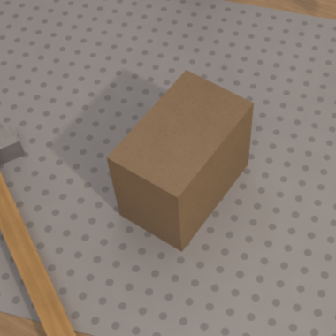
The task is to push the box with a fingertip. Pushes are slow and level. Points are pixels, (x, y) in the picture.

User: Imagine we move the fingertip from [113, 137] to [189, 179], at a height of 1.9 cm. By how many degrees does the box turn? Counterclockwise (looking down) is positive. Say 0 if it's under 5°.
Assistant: 0
